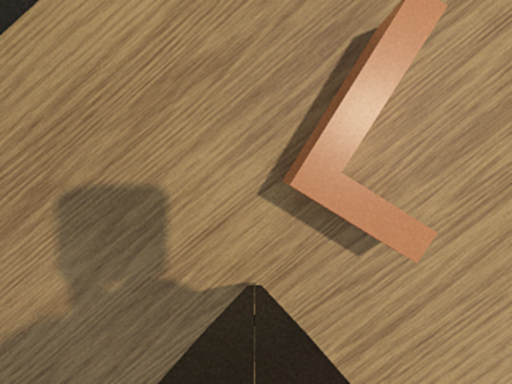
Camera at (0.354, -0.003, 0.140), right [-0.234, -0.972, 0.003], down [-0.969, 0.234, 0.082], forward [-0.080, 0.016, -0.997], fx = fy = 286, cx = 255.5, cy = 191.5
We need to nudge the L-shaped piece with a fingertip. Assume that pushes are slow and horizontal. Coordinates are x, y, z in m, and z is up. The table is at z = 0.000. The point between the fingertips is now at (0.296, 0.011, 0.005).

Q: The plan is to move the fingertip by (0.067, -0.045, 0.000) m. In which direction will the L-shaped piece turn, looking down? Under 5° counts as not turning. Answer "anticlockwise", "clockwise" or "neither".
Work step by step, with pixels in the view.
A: The push goes from (254, 292) to (314, 134).
In the view, it goes mostly up.
The center of mass is at (356, 143). Projected to the push's height, it's at (348, 145).
The push's line passes left of the center of mass.
Pushing up, left of the center of mass, turns it clockwise.
Answer: clockwise
